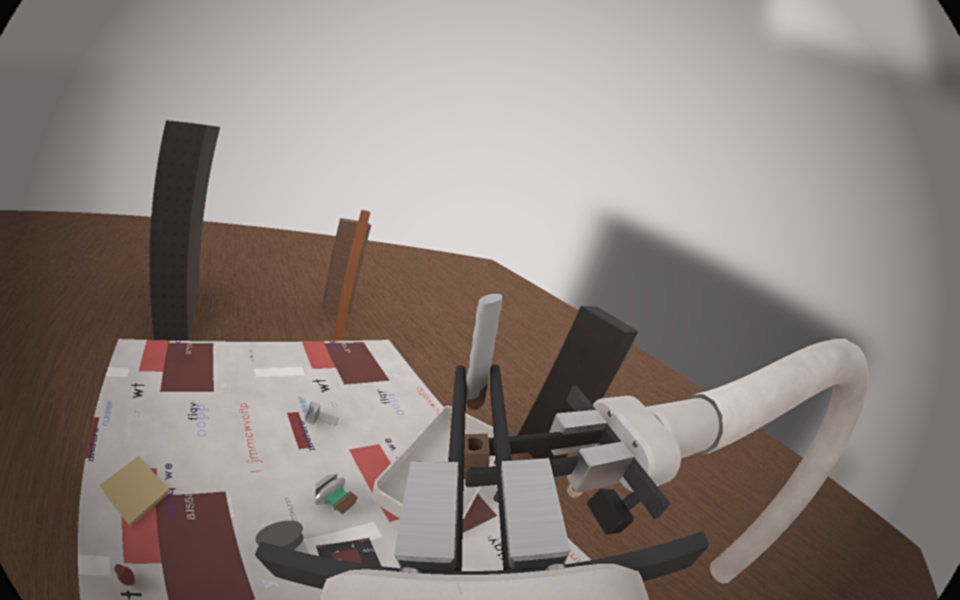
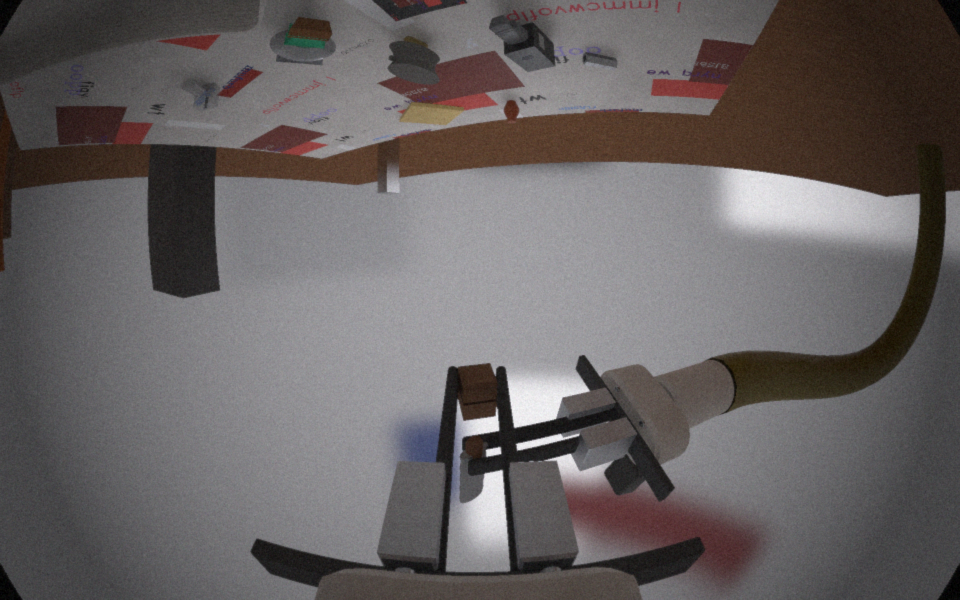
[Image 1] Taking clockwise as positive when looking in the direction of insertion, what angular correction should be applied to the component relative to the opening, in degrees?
-29.0°

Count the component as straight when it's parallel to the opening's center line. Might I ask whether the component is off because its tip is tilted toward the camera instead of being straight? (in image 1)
Yes

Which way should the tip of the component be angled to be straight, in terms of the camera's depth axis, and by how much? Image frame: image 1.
Away from the camera, 2.6°

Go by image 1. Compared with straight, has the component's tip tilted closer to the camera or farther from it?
Closer to the camera.

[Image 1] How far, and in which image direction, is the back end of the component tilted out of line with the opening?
7.4° to the right

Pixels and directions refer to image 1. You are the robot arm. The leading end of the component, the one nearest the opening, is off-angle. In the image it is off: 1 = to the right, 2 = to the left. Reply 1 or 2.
2

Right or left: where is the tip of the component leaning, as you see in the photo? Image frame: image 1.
left
